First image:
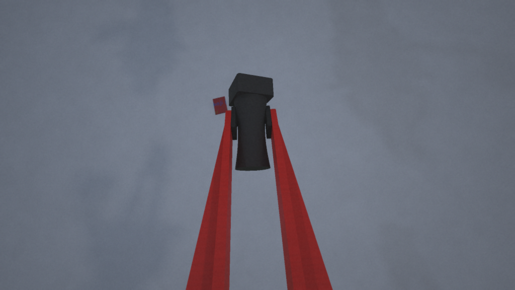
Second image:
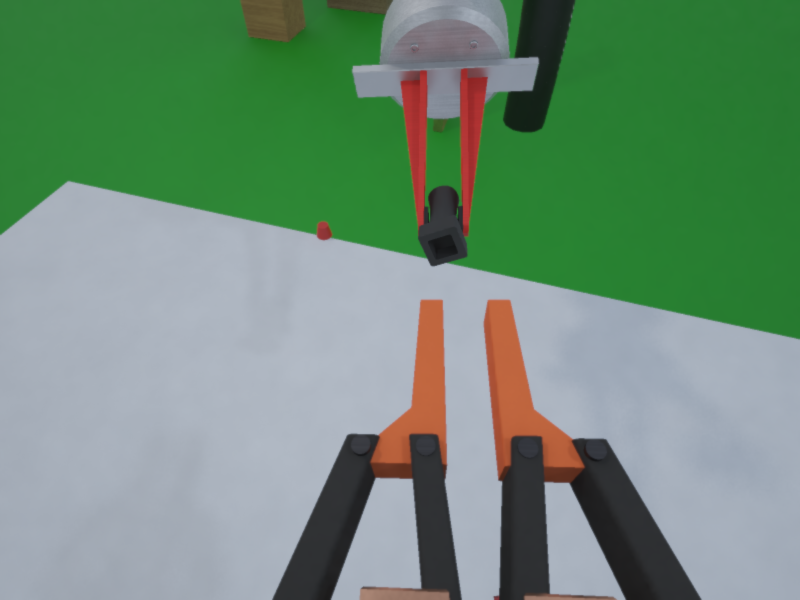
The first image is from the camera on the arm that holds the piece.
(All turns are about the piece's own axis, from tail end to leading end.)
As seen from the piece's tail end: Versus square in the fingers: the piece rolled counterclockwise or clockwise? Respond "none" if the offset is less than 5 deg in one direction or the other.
clockwise
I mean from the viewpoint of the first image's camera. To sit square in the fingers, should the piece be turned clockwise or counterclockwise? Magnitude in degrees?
counterclockwise, 20 deg
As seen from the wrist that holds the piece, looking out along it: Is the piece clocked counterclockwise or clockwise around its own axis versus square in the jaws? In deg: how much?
clockwise, 20 deg
